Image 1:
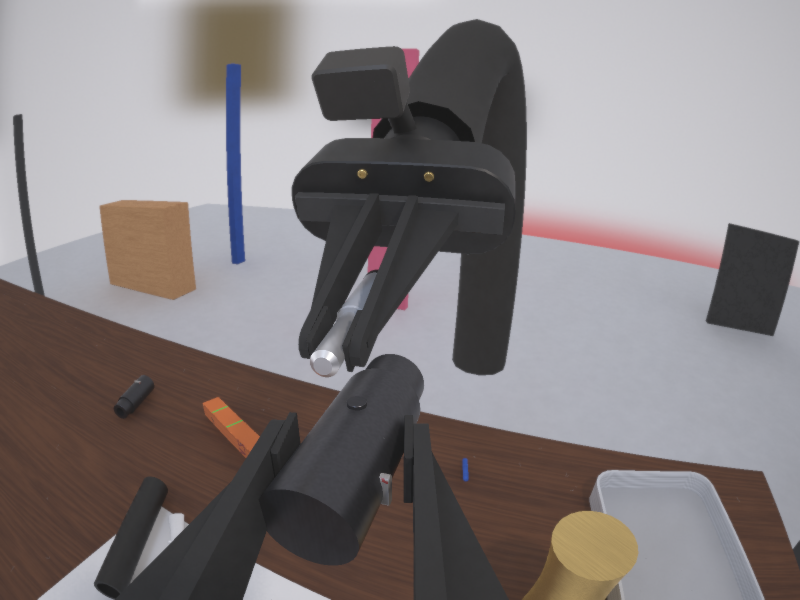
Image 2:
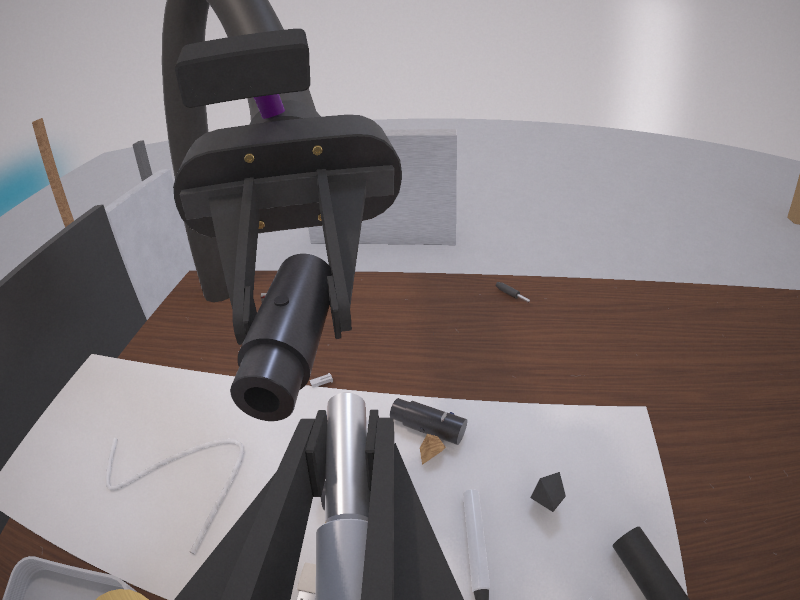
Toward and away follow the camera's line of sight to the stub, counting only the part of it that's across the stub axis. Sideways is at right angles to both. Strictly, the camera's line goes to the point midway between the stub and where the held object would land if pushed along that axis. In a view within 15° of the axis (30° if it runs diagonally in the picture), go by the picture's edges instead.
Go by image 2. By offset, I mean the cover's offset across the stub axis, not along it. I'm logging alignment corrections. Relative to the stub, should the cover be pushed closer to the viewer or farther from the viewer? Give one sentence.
It should be pushed closer to the viewer.
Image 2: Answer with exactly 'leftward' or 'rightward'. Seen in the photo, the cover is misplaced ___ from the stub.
leftward
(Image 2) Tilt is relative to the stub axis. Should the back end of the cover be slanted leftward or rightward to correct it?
It should be slanted leftward.
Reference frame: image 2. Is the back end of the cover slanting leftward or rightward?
It slants rightward.
